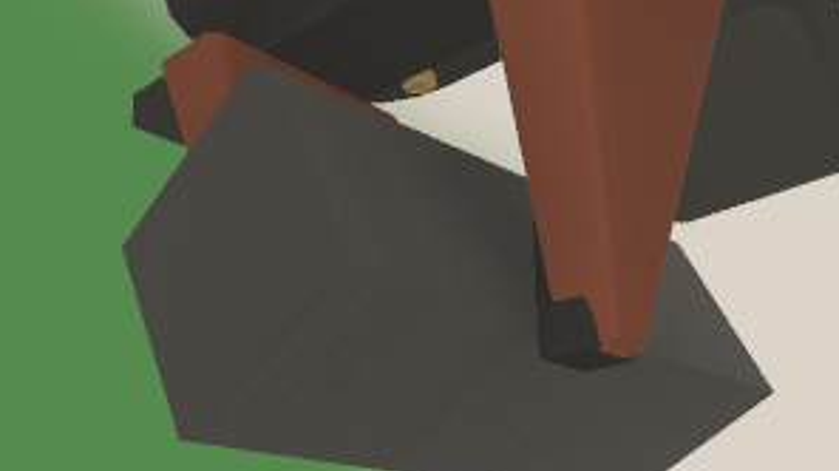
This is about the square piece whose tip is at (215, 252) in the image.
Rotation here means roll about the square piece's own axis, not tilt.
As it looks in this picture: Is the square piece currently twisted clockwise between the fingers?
No
